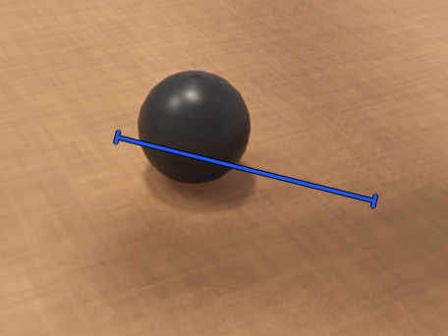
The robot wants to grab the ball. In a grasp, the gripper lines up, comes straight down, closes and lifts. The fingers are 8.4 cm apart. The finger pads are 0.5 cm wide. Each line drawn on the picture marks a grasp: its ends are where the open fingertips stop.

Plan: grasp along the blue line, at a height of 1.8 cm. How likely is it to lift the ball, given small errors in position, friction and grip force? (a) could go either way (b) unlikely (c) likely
b
